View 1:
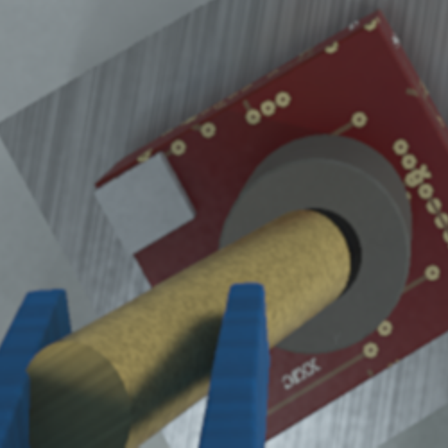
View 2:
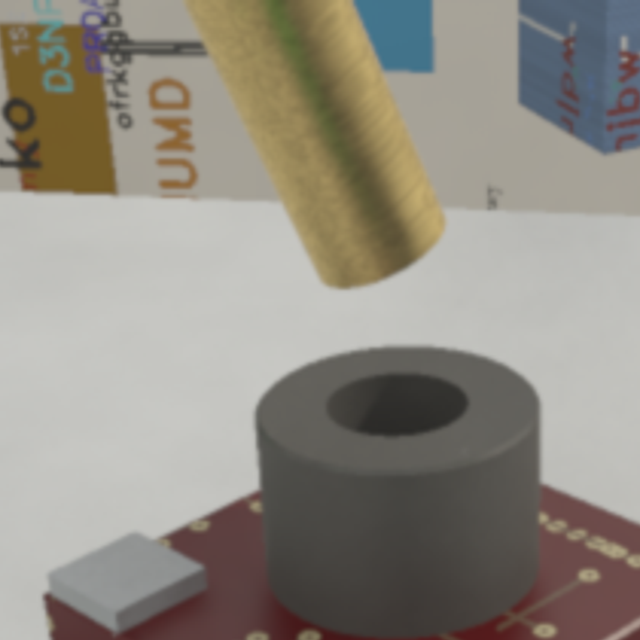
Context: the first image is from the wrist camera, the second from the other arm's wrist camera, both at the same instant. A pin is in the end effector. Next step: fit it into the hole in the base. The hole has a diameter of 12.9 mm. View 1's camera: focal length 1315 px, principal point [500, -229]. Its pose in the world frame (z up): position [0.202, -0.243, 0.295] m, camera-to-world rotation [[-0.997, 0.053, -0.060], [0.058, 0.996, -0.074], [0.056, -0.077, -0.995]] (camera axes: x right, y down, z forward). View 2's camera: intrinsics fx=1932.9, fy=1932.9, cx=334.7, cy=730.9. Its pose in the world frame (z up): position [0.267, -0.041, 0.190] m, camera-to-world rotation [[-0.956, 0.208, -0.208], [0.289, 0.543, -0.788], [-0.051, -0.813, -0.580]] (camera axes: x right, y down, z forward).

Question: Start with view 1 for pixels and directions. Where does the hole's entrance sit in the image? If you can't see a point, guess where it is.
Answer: [314, 256]
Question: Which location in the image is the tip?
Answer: [304, 259]
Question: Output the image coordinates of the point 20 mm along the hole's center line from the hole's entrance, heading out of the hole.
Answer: [299, 305]
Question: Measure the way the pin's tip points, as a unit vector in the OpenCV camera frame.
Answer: [0.32, 0.05, 0.95]
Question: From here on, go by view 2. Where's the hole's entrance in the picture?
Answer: [397, 403]
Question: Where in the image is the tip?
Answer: [380, 246]
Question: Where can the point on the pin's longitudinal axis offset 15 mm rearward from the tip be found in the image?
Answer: [310, 94]
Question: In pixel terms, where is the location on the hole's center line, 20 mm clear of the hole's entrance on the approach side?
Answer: [389, 186]
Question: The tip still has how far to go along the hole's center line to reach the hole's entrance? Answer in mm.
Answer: 13.5 mm
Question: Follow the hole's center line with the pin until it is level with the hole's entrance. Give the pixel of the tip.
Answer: [386, 388]
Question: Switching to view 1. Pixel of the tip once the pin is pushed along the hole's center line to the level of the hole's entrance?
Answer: [313, 230]
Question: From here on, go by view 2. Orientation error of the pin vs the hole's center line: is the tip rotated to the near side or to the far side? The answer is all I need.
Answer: Far side
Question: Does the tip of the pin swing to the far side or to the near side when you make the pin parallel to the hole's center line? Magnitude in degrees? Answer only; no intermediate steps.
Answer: 7° to the near side
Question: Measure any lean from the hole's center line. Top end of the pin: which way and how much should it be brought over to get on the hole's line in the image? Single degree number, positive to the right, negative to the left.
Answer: 21°
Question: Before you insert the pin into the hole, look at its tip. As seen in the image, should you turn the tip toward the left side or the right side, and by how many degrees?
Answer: The left side, 21 degrees
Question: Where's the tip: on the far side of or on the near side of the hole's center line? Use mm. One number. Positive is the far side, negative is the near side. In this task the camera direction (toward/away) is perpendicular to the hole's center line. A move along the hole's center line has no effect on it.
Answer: 3.3
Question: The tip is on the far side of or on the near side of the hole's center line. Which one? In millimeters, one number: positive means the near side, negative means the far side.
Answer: -3.3
